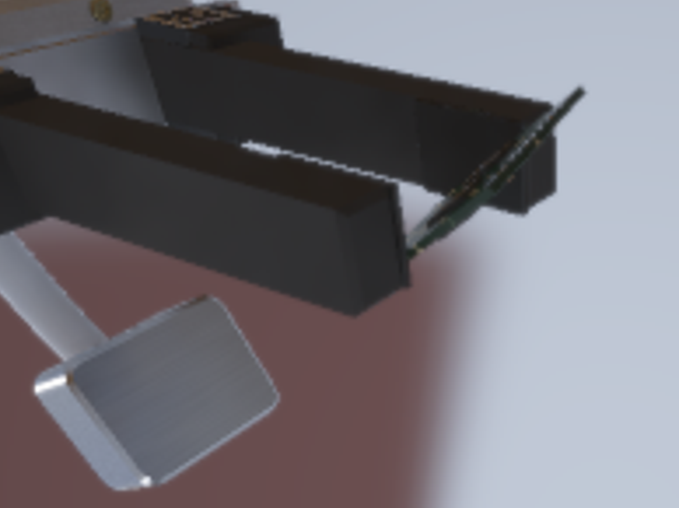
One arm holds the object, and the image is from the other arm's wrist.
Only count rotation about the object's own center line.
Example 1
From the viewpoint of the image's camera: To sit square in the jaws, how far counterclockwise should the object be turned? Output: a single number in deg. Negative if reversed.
-11

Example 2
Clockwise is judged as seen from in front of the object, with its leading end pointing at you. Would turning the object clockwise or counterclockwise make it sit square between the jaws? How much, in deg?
clockwise, 11 degrees

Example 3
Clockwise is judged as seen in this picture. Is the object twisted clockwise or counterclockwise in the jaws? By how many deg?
counterclockwise, 11 degrees

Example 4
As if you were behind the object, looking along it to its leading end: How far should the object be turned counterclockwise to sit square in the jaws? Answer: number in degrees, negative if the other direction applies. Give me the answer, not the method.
+11
